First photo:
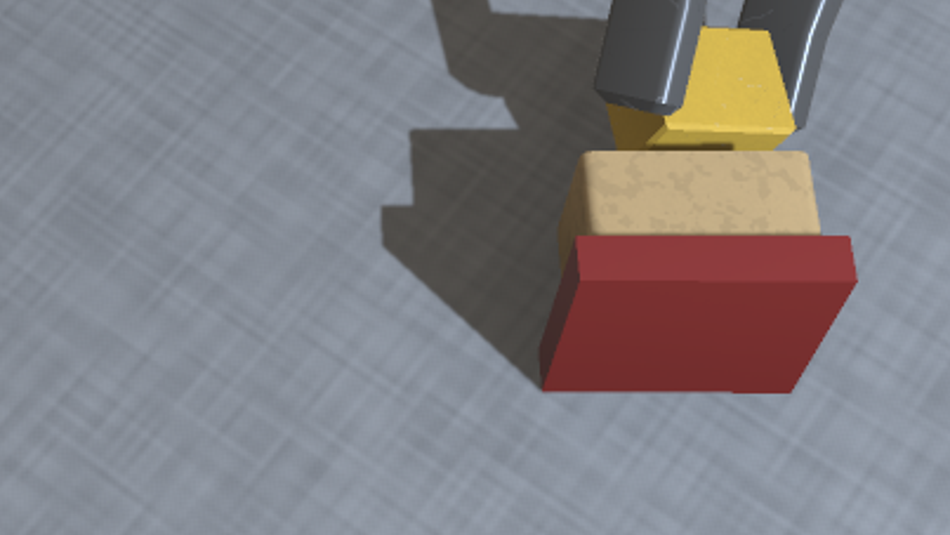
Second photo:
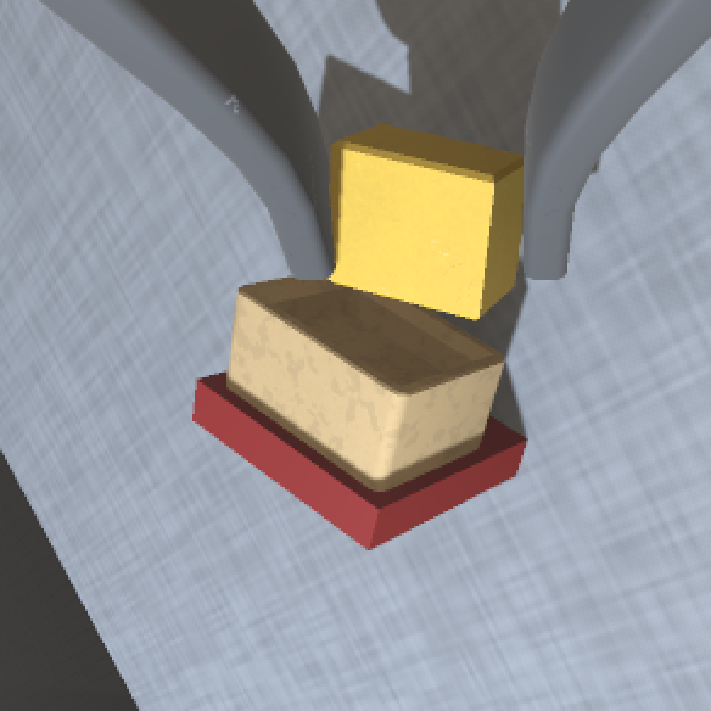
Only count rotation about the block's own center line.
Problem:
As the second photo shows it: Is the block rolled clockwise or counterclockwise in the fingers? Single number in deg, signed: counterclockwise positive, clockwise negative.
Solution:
-20.4
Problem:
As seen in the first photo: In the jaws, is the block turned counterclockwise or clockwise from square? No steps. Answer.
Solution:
Counterclockwise
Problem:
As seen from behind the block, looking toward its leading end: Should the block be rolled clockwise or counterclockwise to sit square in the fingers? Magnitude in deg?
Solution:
20.4 deg counterclockwise
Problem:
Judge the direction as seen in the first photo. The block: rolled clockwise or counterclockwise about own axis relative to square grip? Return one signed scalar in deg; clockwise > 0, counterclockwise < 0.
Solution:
-20.4
